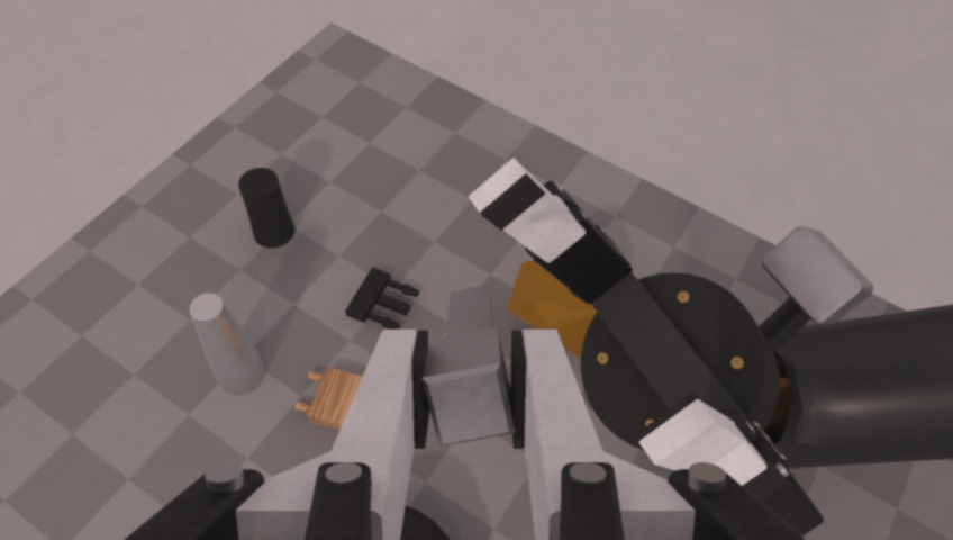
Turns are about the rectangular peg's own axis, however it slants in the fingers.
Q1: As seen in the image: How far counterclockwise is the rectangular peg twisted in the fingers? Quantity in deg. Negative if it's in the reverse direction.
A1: 11.7
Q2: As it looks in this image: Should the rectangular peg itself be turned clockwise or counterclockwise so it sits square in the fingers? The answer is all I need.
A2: Clockwise
